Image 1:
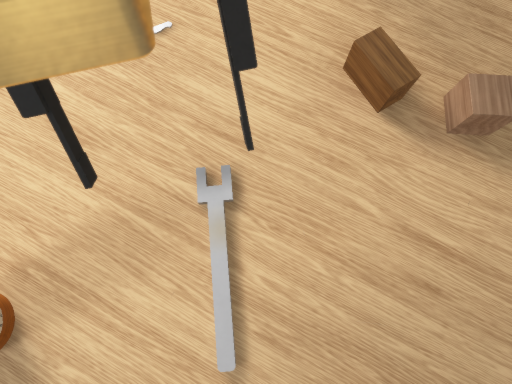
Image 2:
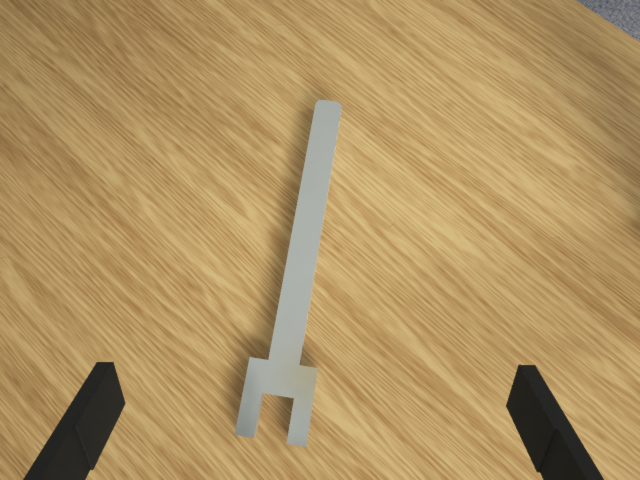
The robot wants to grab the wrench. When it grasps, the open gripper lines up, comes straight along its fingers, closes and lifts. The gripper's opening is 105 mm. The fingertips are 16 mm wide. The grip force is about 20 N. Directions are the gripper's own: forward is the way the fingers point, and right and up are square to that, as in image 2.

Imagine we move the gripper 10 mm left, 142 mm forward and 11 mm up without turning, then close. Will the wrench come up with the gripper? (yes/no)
no

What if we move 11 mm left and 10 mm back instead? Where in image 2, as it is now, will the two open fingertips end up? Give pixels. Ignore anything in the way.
(58, 412) and (481, 414)

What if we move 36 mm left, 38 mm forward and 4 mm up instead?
(57, 289) and (366, 291)

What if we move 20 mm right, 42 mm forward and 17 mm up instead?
(221, 249) and (534, 252)
